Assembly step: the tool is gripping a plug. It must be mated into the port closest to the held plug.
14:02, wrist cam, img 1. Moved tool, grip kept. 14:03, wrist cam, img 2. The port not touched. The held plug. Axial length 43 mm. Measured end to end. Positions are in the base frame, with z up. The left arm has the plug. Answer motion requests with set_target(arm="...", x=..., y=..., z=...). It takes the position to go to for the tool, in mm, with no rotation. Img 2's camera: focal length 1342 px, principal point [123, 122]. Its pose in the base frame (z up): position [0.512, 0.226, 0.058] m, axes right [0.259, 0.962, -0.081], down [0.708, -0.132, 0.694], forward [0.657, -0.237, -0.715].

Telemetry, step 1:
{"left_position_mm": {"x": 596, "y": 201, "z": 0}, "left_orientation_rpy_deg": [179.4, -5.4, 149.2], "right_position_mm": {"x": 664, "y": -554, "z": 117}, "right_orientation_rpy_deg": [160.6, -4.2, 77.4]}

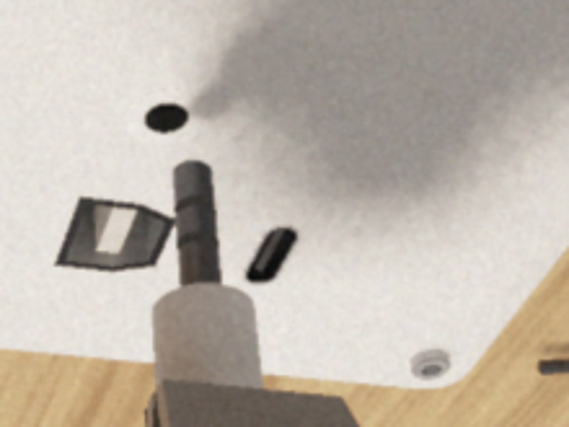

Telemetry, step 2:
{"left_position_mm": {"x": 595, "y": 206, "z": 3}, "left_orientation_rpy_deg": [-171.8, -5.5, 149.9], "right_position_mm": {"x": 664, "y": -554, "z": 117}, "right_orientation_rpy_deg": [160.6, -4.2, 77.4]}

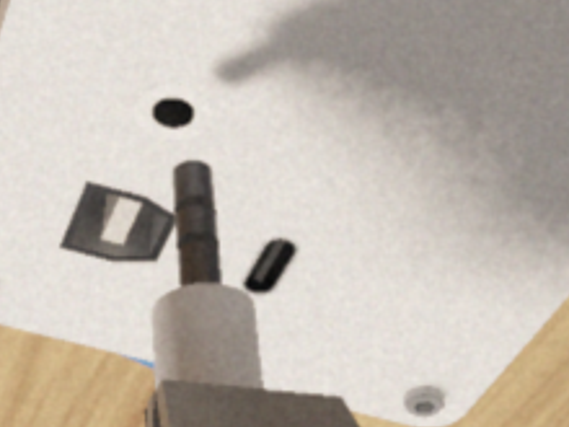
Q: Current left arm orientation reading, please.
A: [-171.8, -5.5, 149.9]
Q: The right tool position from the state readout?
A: {"x": 664, "y": -554, "z": 117}
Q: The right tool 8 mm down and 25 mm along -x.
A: set_target(arm="right", x=639, y=-554, z=109)
